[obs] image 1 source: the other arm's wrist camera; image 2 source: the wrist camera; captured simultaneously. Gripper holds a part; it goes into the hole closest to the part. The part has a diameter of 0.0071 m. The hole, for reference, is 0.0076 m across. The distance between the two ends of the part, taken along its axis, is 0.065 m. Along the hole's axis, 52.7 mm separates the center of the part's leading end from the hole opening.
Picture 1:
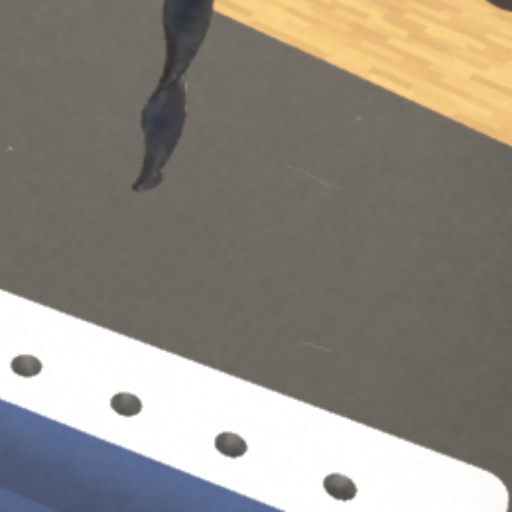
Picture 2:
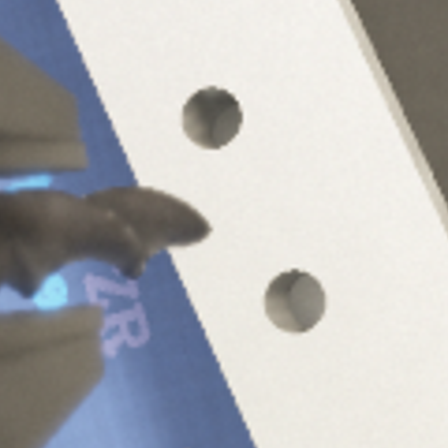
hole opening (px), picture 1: [126, 404]
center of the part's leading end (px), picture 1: [148, 182]
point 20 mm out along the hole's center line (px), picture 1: [142, 338]
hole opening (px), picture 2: [294, 301]
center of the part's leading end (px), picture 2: [170, 228]
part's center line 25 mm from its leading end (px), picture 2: [39, 241]
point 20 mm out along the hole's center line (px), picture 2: [259, 302]
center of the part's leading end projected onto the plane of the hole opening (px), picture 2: [290, 248]
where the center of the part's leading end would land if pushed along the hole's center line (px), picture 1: [105, 388]

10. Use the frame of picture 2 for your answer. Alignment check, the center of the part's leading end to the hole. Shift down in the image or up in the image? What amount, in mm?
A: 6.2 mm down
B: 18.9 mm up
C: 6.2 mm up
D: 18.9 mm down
A

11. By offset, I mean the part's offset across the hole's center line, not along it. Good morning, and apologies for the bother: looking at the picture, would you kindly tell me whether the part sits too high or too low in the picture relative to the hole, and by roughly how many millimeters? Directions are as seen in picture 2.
Too high, by 6.2 mm

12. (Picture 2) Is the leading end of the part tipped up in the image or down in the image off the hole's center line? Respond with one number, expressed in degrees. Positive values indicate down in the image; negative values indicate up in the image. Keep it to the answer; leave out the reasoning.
-4.5

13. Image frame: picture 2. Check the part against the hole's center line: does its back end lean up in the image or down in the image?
down

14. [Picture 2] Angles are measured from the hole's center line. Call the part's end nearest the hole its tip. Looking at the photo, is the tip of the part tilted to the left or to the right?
To the right.

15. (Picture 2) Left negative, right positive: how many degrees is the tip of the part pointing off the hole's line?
4.3°

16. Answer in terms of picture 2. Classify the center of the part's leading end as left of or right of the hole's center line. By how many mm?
left, 0.5 mm

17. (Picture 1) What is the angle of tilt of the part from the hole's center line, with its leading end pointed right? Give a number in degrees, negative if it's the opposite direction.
-1.0
